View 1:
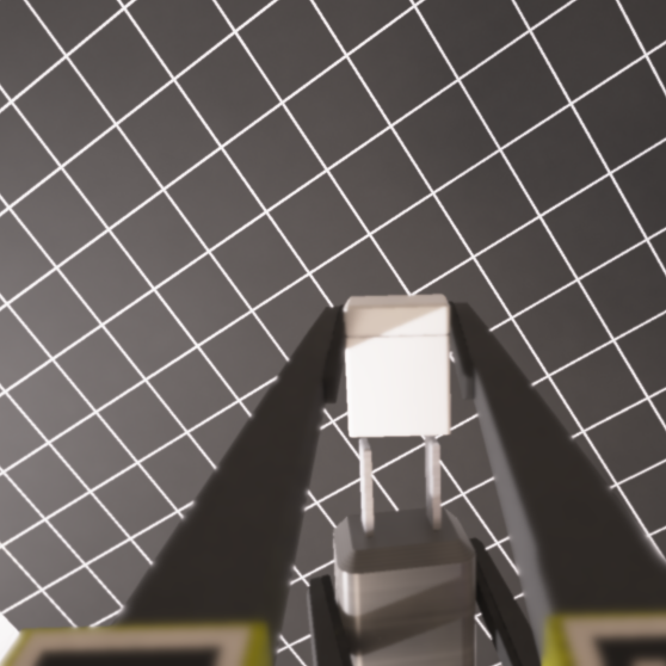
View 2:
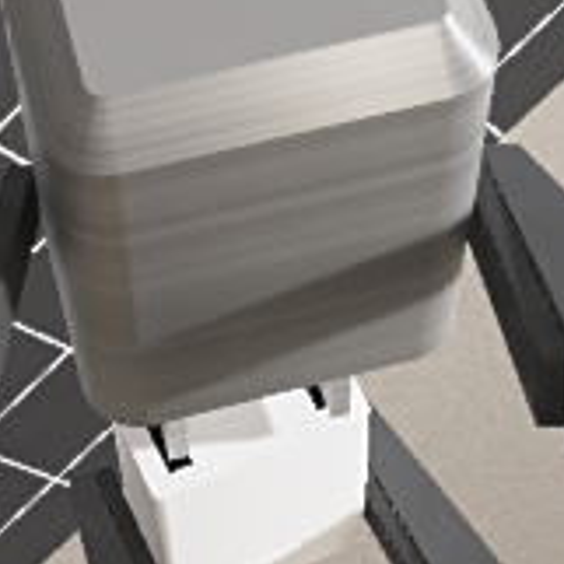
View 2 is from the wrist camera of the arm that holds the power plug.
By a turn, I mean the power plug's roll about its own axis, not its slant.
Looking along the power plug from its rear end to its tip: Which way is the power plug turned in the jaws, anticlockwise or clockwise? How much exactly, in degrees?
13° anticlockwise

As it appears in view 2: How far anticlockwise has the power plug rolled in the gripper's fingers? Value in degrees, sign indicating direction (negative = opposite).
+13

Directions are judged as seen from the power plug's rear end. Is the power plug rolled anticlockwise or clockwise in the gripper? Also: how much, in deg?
13° anticlockwise

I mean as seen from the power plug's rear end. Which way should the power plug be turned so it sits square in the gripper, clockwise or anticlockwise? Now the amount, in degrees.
13° clockwise

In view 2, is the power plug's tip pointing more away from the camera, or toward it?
away
